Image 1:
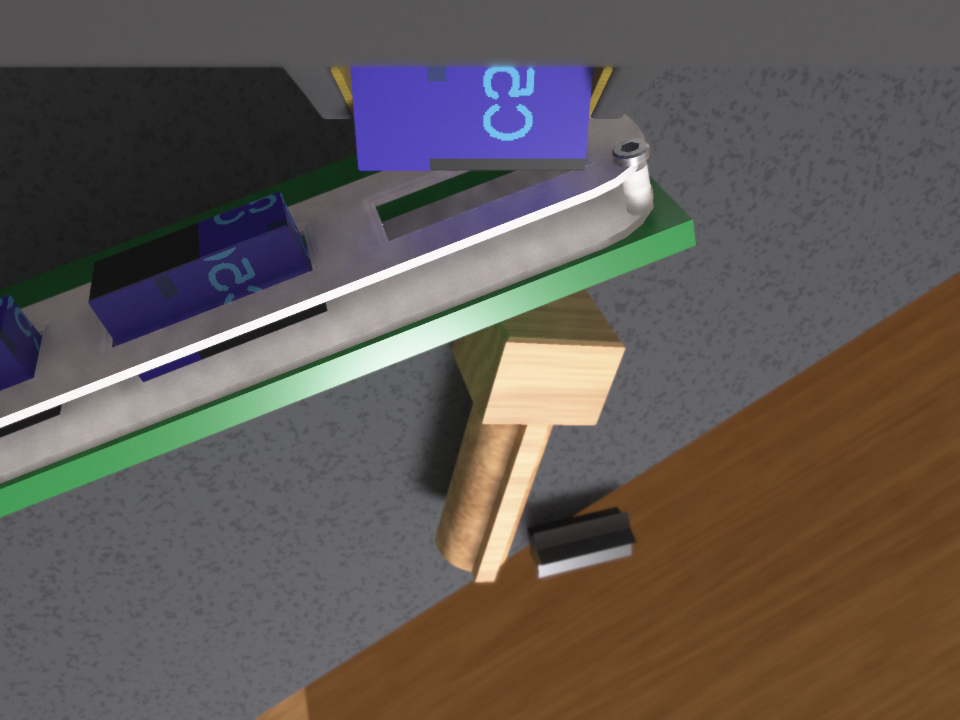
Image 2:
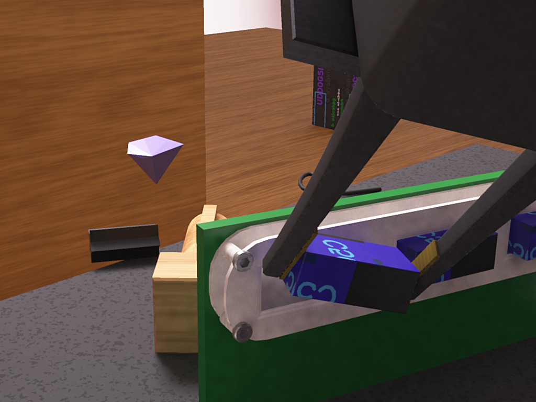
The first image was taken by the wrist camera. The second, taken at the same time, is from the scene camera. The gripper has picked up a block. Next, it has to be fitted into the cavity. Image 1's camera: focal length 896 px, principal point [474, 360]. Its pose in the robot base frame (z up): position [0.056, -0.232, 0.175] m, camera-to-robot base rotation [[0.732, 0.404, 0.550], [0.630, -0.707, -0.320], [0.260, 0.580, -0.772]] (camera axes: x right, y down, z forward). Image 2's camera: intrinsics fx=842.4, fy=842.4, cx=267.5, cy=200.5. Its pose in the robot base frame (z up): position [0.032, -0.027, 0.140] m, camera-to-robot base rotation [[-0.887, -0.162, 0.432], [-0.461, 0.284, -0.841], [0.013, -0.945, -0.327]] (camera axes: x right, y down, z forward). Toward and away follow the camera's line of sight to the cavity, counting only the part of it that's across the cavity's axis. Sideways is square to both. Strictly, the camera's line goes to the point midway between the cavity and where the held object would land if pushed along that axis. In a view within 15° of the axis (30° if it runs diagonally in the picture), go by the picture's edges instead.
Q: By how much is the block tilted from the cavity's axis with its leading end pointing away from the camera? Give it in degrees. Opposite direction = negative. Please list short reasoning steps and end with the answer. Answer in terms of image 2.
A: Leading end at [337, 257]
20 mm back along its center line: [357, 284]
If it were straight, that would be at [374, 281]
The difference has a component of 10.3 px towards the camera
At about 2.51 px/mm, that's 10.3 / 2.51 = 4.1 mm
Its rear end leans asin(4.1 / 20) = 12° that way, so its leading end points away from the camera
=> 12

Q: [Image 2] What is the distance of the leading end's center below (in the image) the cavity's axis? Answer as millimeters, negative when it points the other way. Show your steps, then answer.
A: Leading end at [337, 257], cavity at [313, 280]
Gap along the axis ≈ 11.9 mm
Pushed straight in, it lands at [317, 244]
Its miss has a component of 31.0 px up in the image
Scale that way ≈ 3.03 px/mm
Offset = 31.0 / 3.03 = 10.2 mm
=> -10.2

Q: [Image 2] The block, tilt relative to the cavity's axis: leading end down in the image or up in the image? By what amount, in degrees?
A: 10 degrees up

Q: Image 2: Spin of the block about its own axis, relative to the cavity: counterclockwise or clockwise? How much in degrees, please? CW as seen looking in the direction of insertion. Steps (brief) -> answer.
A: Across its leading end, its midline runs from [330, 277] to [343, 237]
Matched to the cavity, that would run from [336, 277] to [338, 236]
So it's rolled about 15° clockwise
=> 15 degrees clockwise

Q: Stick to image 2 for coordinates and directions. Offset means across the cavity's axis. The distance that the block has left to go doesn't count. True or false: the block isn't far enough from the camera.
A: True
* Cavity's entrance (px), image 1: [474, 181]
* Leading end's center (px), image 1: [471, 154]
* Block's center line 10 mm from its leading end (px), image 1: [471, 96]
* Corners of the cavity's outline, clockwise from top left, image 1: [372, 199], [555, 129], [583, 161], [387, 237]
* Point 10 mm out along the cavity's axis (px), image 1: [460, 134]
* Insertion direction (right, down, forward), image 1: [0.26, 0.73, 0.63]
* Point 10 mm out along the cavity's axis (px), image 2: [330, 291]
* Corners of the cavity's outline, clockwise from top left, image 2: [262, 269], [363, 248], [361, 290], [262, 313]
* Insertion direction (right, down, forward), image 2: [-0.48, -0.29, 0.83]
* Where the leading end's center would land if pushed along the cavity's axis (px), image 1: [489, 212]

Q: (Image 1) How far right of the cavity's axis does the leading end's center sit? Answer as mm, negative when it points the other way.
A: 0.9

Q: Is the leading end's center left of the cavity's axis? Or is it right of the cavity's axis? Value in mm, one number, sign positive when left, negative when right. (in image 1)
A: -0.9

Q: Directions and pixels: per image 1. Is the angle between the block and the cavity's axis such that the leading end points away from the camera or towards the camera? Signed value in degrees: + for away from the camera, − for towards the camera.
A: -3

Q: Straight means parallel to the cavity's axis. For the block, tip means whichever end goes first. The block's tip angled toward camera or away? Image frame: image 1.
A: toward
